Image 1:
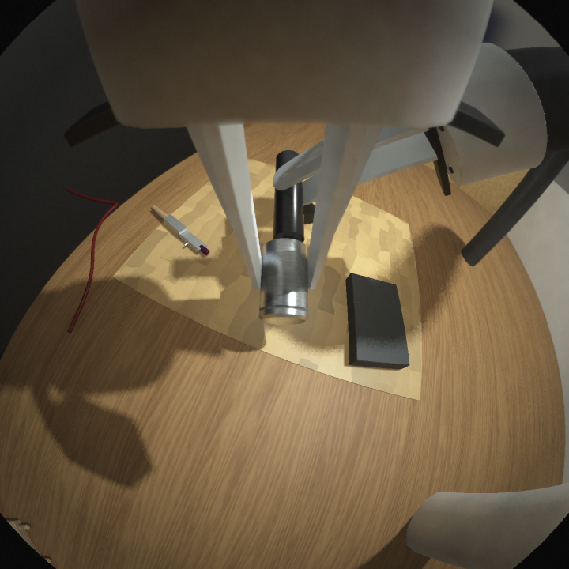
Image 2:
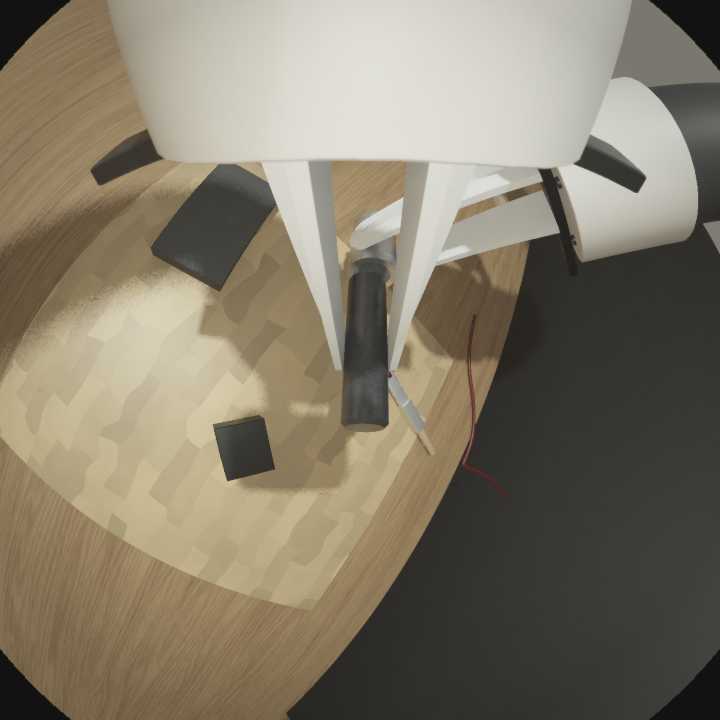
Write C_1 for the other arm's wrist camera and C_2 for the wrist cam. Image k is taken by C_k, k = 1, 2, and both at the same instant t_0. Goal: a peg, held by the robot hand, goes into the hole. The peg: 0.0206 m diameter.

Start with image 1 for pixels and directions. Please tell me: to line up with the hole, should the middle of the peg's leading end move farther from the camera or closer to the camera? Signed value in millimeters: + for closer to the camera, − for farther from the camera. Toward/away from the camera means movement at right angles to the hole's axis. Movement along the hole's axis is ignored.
1.1

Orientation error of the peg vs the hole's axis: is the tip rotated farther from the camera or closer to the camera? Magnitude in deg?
Farther, 3°
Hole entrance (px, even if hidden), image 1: x=285, y=249
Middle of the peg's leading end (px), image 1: x=288, y=242
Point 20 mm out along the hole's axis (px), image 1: x=285, y=223
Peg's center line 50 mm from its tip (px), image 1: x=288, y=184
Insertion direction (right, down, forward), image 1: [-0.02, 0.95, -0.33]
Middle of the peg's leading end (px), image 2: x=367, y=281
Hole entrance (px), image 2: x=371, y=274
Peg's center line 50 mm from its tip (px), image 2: x=365, y=363
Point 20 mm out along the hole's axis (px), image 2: x=370, y=302
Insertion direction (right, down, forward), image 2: [0.07, -0.90, 0.42]
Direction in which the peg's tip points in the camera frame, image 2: [0.03, -0.90, 0.44]
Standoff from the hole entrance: 5.9 mm
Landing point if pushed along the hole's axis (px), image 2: x=367, y=273
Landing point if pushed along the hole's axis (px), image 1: x=288, y=250

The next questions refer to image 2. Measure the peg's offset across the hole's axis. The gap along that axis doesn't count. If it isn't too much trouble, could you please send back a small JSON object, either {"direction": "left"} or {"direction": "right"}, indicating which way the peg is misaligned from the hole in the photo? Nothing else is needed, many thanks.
{"direction": "left"}
